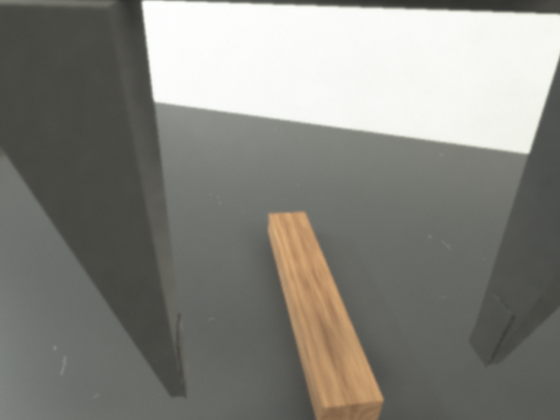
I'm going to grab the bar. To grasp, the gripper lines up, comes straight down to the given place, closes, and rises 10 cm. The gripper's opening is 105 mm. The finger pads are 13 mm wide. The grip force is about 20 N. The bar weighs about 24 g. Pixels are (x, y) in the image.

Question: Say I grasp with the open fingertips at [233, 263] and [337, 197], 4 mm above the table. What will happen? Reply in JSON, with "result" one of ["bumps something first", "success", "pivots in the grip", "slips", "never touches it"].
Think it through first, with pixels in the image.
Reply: Way in: clear.
The fingers overlap it by 10 mm from their tips.
They meet a corner or a slope.
That's too steep for friction to hold.
Answer: {"result": "slips"}
